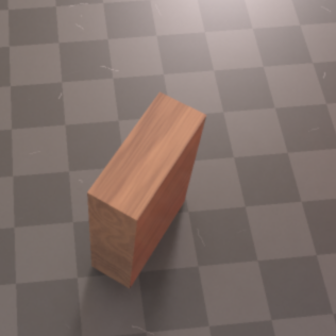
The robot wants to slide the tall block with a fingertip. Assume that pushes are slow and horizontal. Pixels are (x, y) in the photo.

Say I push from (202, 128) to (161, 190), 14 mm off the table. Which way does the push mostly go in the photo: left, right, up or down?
down

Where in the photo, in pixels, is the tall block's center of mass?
(143, 197)

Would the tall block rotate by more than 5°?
No.
